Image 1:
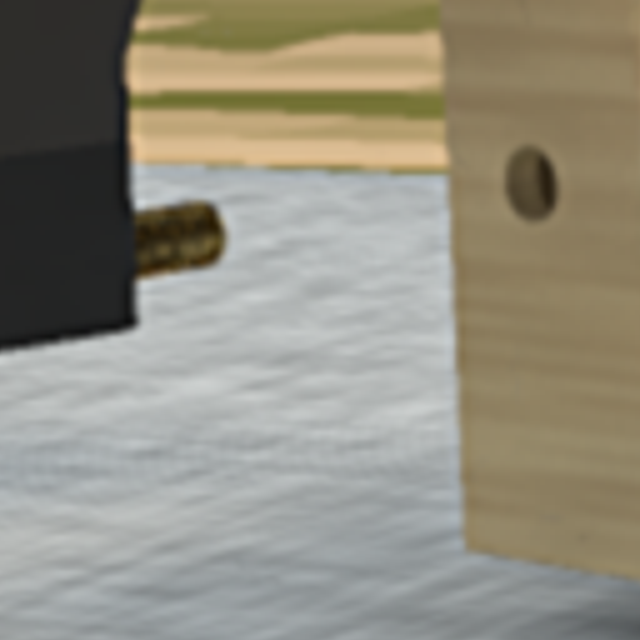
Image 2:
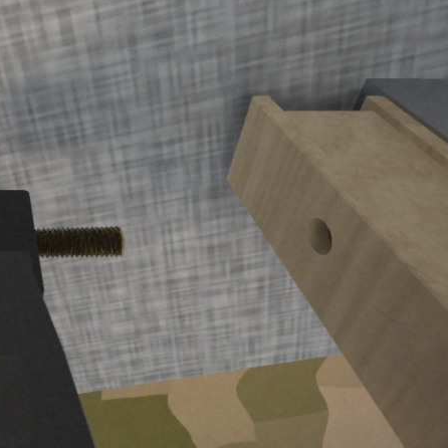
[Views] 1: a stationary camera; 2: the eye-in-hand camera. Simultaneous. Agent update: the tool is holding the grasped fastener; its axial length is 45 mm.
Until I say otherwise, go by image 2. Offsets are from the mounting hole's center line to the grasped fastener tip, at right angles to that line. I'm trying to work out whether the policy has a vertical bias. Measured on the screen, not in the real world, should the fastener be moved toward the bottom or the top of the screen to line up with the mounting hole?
Top

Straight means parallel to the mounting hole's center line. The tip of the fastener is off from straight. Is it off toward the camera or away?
toward

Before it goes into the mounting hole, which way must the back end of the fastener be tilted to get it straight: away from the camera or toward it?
The back end must be tilted 2° toward the camera.

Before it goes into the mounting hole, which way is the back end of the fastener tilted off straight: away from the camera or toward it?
The back end is tilted 2° away from the camera.

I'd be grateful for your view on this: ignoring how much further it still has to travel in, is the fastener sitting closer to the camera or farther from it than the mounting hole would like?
farther

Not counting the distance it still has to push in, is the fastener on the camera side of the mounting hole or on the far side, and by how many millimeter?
On the far side, 0.6 mm.
